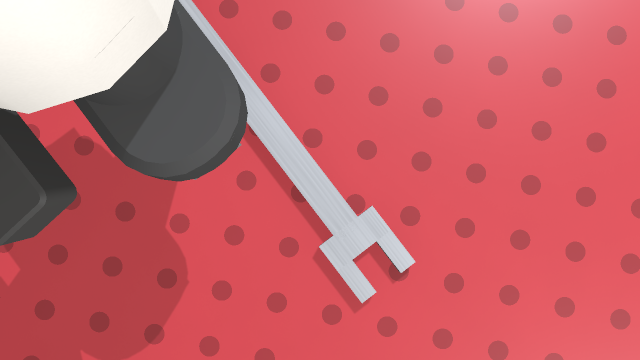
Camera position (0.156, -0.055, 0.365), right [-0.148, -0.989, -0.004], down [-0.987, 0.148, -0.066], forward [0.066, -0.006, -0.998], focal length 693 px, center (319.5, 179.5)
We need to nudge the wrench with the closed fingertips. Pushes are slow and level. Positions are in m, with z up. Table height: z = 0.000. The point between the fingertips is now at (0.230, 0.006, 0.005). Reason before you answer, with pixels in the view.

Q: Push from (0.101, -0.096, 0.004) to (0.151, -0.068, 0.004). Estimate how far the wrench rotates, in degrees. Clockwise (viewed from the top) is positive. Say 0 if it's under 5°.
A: Center of mass: (287, 150)
Path: (418, 321) to (350, 232)
The line of the push goes through the center of mass.
That leaves almost no lever to turn it.
Answer: 0
